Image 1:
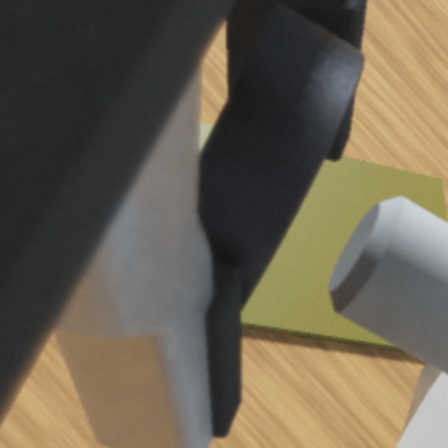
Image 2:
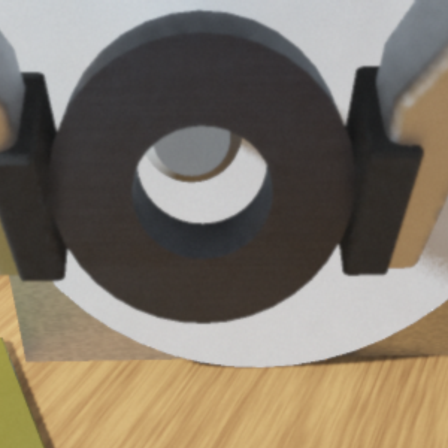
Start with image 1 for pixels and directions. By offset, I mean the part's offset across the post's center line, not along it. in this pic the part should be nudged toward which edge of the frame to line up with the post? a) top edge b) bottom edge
a
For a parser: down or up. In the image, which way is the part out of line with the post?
down
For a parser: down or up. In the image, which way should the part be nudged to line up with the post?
up
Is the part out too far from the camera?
No
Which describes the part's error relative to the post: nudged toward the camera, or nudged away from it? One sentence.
It's nudged toward the camera.
